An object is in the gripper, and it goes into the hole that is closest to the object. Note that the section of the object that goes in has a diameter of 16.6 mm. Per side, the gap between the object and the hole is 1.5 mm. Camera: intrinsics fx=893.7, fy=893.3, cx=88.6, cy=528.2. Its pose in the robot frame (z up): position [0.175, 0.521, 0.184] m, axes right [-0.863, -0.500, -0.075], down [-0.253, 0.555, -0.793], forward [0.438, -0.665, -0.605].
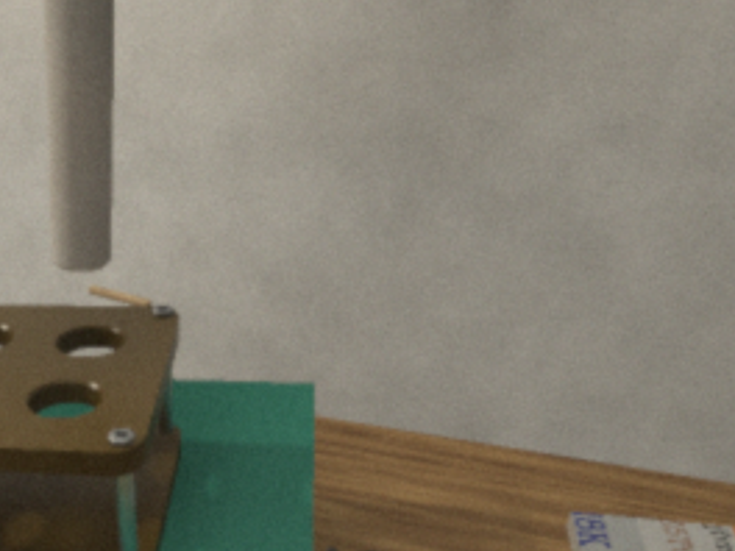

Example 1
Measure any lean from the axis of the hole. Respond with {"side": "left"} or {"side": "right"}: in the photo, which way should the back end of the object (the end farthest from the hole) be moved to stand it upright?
{"side": "left"}
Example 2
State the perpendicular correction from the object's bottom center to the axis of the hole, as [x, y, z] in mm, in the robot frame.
[-0.1, -1.2, 0.0]
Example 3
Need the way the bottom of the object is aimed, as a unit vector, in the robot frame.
[0.08, 0.01, -1.00]
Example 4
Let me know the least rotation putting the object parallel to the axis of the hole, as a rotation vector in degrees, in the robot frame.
[-1, 4, 0]
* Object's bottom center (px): (81, 261)
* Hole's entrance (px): (90, 340)
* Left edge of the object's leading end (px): (54, 261)
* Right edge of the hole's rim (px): (123, 337)
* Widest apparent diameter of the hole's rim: 66 px
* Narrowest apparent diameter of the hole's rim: 29 px
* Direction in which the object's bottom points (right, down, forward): [0.00, 0.78, 0.63]
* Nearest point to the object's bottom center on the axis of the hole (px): (84, 259)
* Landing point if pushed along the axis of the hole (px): (88, 342)
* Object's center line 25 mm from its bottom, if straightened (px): (73, 167)
